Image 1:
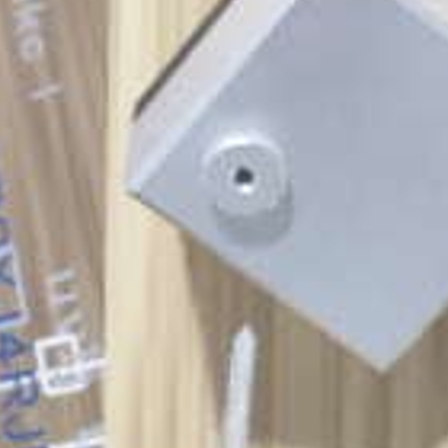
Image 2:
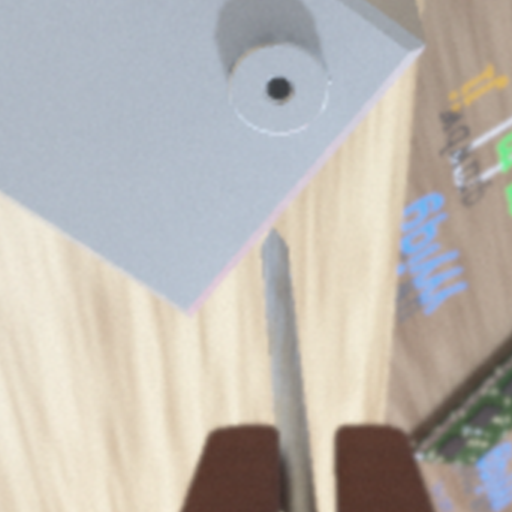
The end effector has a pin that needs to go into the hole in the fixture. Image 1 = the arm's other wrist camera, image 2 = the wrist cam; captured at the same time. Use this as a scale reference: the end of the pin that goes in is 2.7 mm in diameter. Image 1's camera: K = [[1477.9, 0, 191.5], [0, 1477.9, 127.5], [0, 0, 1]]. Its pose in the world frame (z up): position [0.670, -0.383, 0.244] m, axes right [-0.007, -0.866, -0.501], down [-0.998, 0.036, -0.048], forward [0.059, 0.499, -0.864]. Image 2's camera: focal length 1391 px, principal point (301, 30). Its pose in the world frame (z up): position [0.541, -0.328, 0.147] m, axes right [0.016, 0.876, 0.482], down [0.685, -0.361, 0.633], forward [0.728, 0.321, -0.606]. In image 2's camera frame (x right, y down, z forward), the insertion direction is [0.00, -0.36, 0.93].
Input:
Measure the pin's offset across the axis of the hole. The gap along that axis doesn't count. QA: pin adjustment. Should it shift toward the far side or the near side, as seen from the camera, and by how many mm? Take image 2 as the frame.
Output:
Far side, 3 mm
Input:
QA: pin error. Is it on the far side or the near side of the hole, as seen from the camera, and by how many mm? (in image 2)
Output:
Near side, 3 mm
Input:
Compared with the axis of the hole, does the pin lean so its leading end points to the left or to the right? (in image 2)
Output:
left
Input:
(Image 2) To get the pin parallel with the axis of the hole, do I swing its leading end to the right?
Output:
yes
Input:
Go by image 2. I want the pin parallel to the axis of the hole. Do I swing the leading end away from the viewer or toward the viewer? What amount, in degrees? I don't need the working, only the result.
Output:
0 degrees
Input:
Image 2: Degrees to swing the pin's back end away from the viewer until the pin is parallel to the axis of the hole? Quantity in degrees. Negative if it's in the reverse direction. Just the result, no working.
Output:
0
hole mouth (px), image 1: (244, 179)
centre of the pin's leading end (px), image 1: (246, 326)
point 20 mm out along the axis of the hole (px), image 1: (245, 236)
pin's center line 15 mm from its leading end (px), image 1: (240, 389)
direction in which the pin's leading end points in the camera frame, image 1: [0.09, -0.38, 0.92]
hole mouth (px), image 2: (278, 89)
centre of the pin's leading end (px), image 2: (272, 228)
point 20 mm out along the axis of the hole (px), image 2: (276, 160)
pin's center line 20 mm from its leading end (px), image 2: (283, 342)
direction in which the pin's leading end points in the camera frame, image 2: [-0.07, -0.36, 0.93]
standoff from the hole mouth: 41 mm
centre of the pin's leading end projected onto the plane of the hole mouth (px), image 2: (277, 70)
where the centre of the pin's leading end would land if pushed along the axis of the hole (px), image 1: (244, 195)
